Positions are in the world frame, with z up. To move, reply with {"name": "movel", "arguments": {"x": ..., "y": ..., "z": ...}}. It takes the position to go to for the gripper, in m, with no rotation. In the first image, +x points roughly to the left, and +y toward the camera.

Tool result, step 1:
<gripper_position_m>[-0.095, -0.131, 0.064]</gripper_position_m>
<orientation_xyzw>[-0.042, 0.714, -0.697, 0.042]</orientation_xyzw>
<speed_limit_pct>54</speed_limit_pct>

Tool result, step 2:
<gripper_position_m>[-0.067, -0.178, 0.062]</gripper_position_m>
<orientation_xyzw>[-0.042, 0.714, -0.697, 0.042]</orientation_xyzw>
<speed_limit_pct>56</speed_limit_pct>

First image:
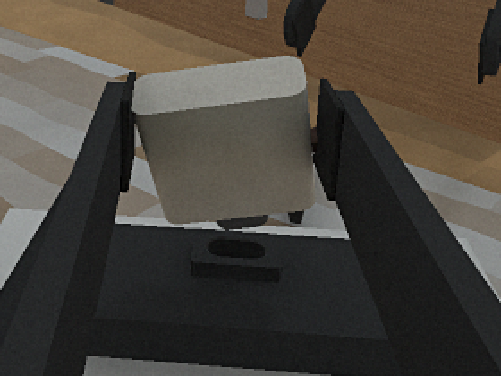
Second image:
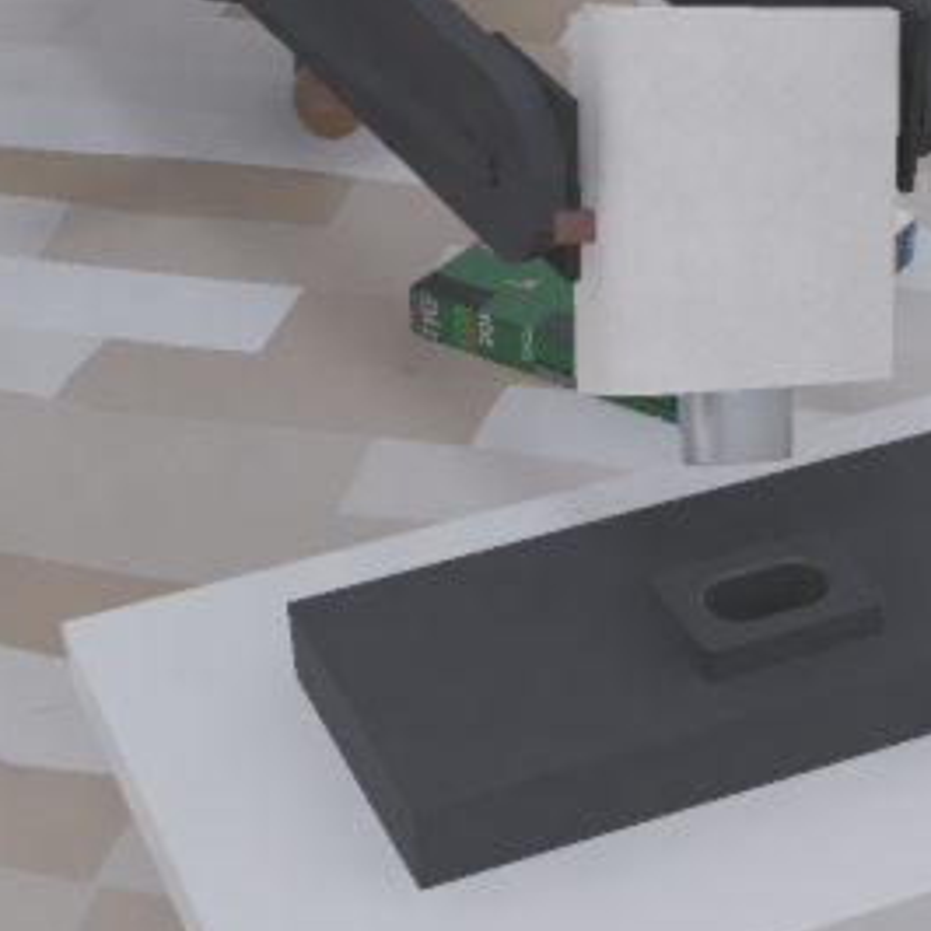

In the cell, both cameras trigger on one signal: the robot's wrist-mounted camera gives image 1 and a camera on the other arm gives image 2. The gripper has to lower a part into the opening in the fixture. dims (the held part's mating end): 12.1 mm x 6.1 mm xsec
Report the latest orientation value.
[-0.042, 0.714, -0.697, 0.042]
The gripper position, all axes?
[-0.067, -0.178, 0.062]
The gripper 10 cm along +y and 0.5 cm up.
{"name": "movel", "arguments": {"x": -0.067, "y": -0.078, "z": 0.067}}
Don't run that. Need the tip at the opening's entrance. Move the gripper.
{"name": "movel", "arguments": {"x": -0.066, "y": -0.184, "z": 0.050}}
